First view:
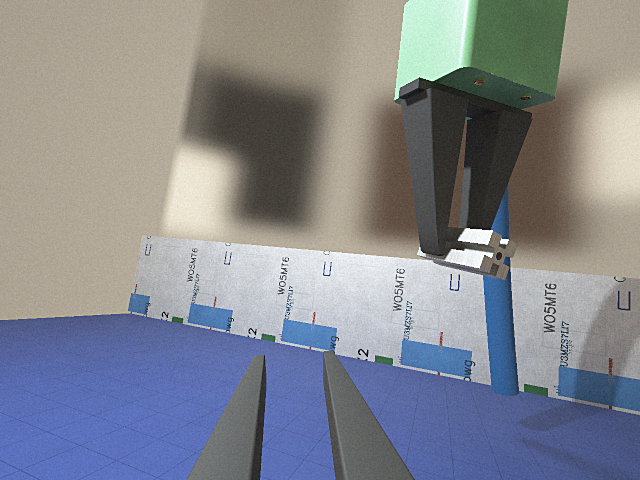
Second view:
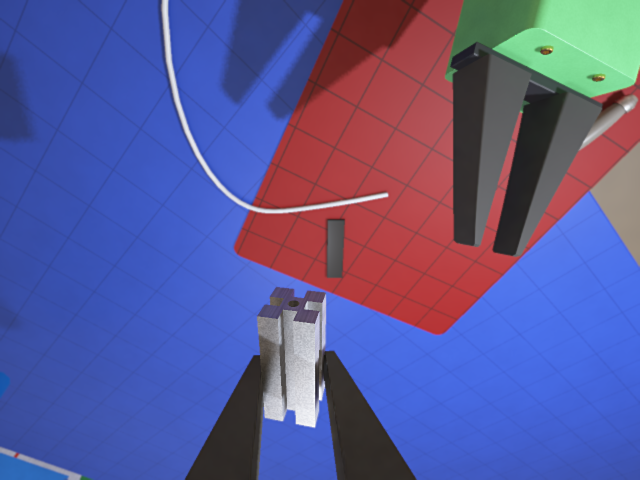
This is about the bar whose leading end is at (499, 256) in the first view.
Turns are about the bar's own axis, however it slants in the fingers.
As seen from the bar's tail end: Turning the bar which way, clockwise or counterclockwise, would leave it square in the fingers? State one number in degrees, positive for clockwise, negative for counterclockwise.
17
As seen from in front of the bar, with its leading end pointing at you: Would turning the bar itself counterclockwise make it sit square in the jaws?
yes
